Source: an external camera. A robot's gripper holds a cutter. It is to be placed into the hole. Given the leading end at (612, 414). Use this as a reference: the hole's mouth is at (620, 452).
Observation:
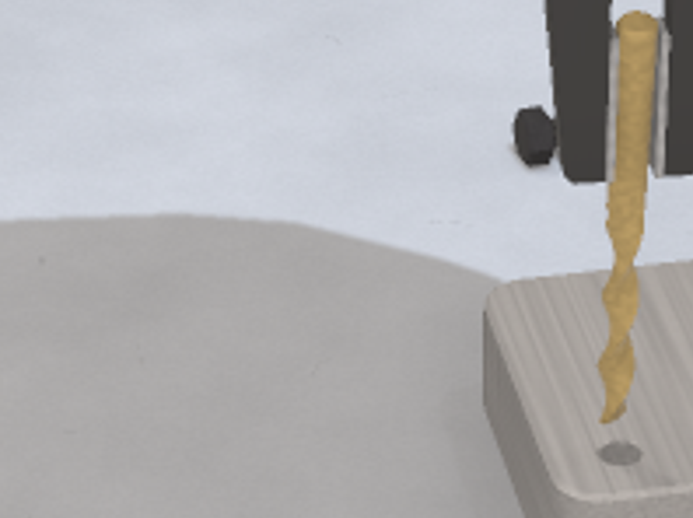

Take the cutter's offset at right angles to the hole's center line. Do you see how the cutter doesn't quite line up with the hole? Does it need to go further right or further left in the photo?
It needs to go further right.
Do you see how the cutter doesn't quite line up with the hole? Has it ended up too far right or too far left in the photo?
It's ended up too far left.
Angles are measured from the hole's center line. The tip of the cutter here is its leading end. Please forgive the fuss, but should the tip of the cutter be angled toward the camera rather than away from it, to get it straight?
Yes
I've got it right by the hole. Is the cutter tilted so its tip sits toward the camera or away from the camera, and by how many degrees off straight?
Tip away from the camera, 10°
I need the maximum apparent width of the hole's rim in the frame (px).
42 px
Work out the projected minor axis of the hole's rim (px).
24 px
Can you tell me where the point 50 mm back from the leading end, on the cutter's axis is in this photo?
(632, 99)
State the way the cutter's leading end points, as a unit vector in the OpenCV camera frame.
[0.01, 0.70, 0.72]
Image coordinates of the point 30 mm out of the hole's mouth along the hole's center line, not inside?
(627, 247)
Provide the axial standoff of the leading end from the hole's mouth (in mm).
5.6 mm
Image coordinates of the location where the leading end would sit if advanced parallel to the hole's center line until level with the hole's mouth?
(611, 450)
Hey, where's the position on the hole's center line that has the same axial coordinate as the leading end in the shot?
(621, 416)
